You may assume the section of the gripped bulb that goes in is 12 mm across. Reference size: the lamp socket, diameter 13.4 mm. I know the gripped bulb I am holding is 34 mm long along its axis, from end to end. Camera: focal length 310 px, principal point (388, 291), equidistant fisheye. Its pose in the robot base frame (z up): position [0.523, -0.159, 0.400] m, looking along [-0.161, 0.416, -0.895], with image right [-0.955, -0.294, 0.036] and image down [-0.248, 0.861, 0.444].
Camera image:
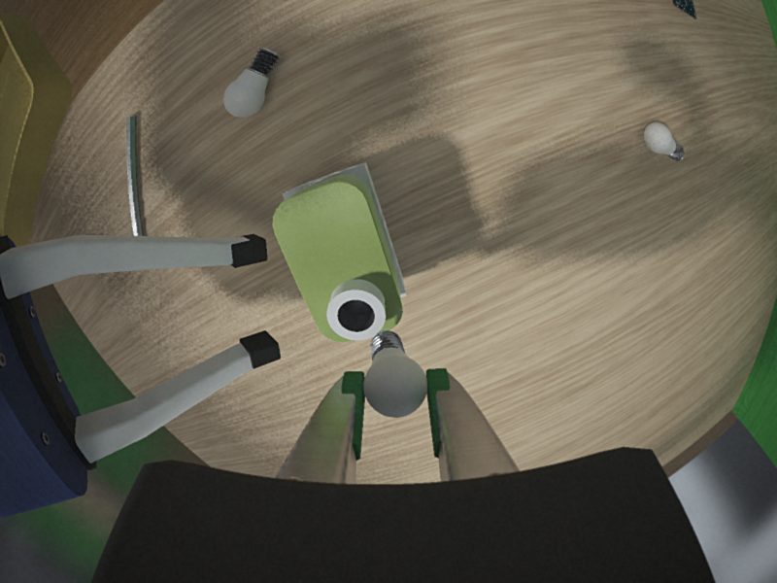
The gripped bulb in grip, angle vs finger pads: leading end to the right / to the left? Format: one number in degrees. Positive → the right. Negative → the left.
-8
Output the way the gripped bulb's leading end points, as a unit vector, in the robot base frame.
[0.07, 0.08, -0.99]
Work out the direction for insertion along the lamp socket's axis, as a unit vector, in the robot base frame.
[0.00, 0.00, -1.00]
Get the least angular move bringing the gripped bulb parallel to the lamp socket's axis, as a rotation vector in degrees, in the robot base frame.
[-5, 4, 0]
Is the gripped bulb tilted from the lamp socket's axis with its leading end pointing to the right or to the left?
Left
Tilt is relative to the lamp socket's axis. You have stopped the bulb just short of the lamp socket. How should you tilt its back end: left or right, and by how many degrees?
Left, 5°
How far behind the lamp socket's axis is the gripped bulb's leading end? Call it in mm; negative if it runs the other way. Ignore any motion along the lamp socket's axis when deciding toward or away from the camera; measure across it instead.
11
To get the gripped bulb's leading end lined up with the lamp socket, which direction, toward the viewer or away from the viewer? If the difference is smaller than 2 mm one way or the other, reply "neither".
Toward
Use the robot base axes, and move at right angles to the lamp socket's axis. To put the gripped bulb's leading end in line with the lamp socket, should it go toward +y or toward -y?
-y
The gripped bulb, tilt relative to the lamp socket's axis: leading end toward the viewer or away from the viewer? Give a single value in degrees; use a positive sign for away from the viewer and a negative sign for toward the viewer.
4
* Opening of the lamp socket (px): (356, 316)
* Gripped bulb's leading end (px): (385, 343)
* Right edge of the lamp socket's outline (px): (374, 316)
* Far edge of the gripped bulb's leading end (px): (385, 356)
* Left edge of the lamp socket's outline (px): (337, 315)
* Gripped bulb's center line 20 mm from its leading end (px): (393, 376)
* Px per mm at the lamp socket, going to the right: 2.8
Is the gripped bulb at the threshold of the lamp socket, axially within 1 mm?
Yes
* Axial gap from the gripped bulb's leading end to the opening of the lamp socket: 1 mm
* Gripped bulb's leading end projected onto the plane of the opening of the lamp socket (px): (385, 342)
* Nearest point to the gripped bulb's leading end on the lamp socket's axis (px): (355, 317)
